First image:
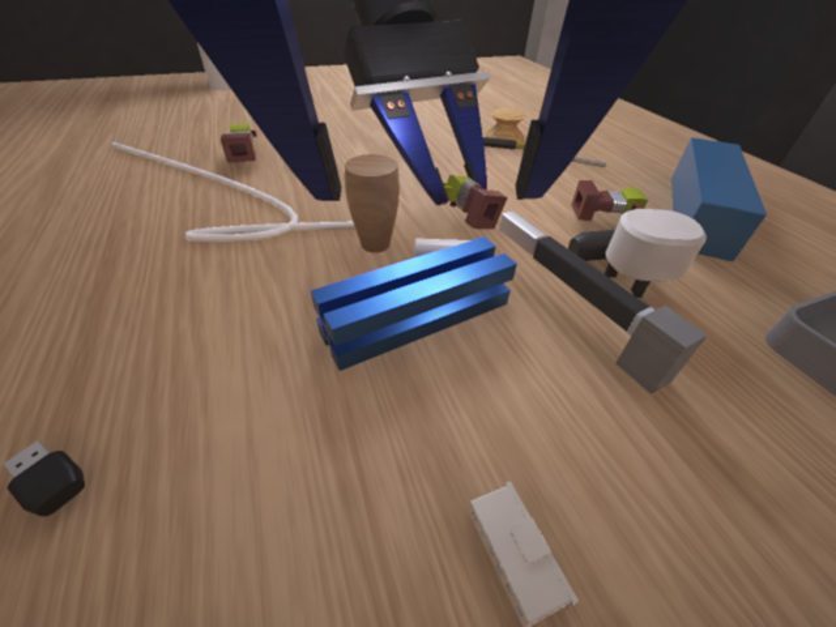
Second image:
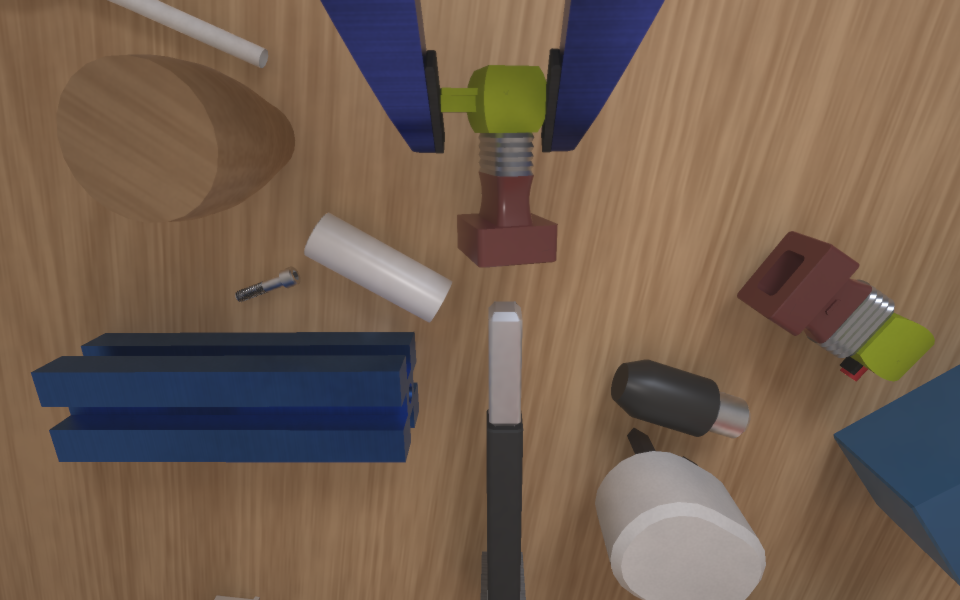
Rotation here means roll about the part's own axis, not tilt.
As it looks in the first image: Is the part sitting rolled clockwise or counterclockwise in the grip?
Clockwise
